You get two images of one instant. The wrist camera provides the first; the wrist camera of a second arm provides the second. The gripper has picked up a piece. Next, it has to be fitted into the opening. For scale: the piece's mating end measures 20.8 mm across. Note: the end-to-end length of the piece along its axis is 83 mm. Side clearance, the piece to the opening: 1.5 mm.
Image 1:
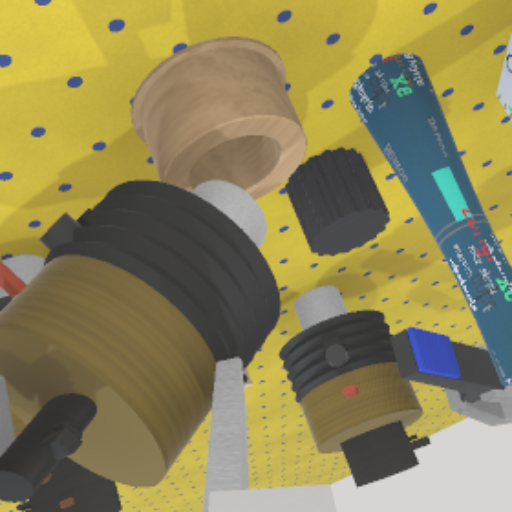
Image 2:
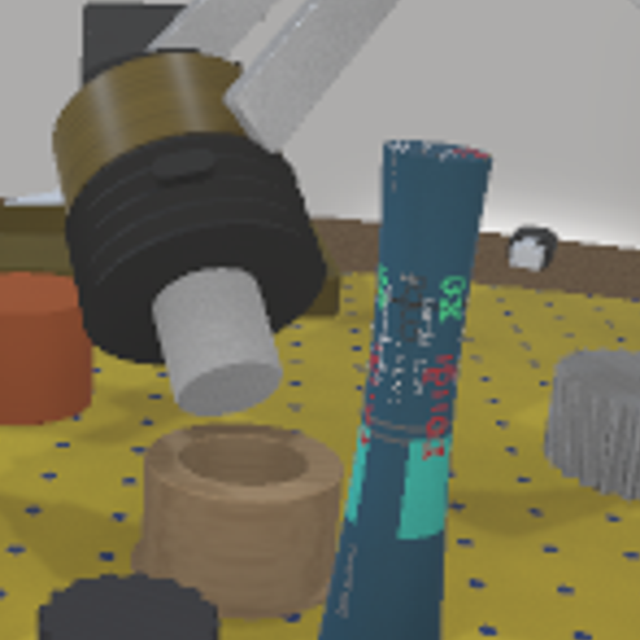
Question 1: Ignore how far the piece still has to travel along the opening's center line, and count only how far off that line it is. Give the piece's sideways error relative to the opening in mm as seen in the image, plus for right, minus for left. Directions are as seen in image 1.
-5.2 mm
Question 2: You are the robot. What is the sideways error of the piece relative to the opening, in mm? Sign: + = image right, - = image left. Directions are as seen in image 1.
-5.2 mm
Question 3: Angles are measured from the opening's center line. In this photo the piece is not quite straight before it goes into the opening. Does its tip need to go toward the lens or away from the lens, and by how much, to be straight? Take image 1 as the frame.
Toward the lens, 30°
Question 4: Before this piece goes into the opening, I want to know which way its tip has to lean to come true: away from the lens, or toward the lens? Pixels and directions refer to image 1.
Toward the lens
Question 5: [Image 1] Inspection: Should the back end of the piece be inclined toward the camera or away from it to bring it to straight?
The back end should be inclined 30° away from the camera.
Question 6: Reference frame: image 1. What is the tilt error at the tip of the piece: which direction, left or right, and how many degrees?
Right, 42°
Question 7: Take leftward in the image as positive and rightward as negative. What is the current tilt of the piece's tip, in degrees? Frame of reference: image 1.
-42°
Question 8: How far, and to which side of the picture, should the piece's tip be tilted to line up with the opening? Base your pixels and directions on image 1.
42° to the left
